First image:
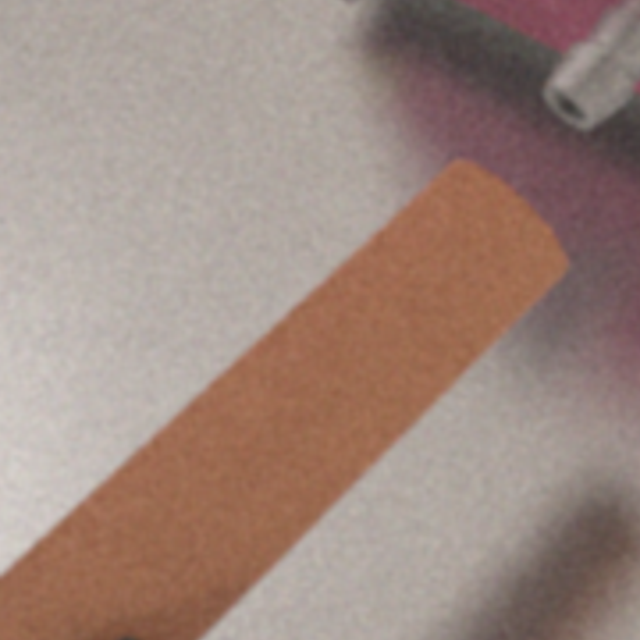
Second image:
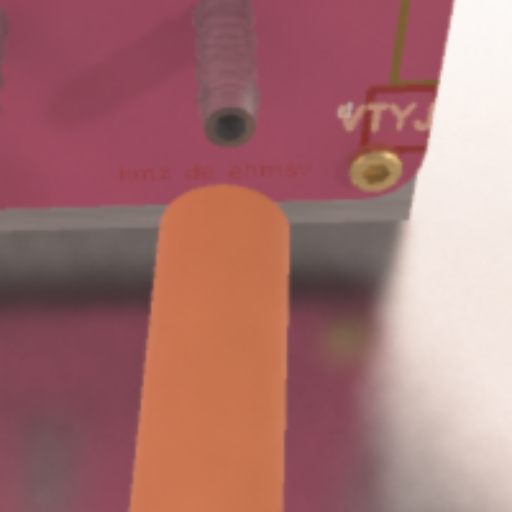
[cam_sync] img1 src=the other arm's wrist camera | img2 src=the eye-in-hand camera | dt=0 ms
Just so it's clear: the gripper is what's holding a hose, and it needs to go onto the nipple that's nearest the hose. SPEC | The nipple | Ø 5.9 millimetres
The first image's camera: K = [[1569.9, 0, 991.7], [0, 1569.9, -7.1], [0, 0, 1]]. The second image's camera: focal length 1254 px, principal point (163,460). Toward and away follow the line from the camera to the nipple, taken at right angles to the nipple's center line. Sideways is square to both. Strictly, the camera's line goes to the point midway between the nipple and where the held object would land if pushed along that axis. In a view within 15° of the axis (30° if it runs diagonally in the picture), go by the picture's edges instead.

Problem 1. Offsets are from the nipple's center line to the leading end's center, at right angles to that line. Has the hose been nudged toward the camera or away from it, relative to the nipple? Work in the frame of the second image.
Away from it
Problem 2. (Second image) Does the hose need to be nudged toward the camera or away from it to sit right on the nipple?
Toward it
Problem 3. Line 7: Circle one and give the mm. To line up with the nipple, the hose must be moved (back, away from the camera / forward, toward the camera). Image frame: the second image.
Forward, toward the camera, 5.3 mm
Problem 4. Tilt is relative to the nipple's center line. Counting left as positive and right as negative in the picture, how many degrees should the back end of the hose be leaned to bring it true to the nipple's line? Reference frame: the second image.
-5°
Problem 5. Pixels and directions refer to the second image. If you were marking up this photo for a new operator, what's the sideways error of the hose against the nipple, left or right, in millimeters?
Left, 1.0 mm
